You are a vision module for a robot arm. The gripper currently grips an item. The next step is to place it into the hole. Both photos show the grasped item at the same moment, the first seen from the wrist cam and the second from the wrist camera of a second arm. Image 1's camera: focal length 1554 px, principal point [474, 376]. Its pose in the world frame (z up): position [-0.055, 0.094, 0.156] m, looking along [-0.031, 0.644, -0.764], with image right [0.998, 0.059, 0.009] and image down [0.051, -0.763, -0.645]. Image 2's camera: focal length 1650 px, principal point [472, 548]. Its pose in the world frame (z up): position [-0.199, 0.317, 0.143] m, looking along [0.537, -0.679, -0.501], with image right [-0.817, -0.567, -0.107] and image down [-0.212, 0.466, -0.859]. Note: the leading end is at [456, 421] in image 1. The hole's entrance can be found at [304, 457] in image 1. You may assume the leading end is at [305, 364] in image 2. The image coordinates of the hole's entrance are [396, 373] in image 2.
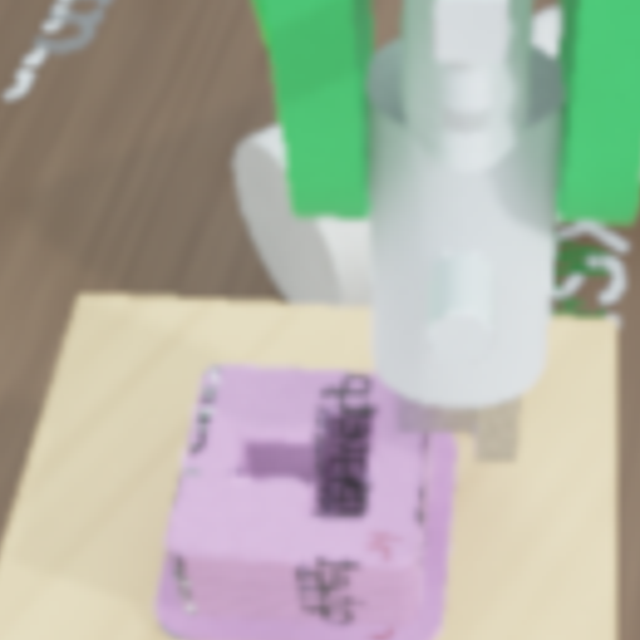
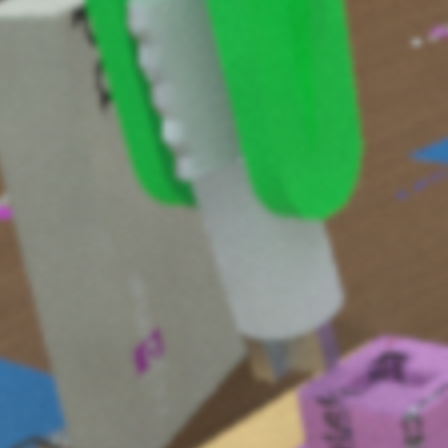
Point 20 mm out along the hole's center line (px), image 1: [282, 284]
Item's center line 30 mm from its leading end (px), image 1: [465, 100]
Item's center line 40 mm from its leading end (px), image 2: [218, 69]
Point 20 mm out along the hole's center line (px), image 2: [375, 223]
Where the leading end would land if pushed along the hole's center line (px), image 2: [306, 370]
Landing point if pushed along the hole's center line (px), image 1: [456, 428]
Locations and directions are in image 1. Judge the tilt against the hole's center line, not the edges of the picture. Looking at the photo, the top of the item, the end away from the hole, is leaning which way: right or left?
right
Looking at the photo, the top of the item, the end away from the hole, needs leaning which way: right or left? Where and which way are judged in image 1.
left
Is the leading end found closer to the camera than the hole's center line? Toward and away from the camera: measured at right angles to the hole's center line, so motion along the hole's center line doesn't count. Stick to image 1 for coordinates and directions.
No
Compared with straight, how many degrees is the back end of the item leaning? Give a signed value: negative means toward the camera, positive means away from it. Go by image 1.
+8.0°
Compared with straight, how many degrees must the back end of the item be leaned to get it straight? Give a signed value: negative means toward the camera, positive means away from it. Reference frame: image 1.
-8.0°
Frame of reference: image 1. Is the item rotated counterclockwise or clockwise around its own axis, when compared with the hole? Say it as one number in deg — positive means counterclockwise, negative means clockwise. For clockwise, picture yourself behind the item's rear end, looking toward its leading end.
3.3
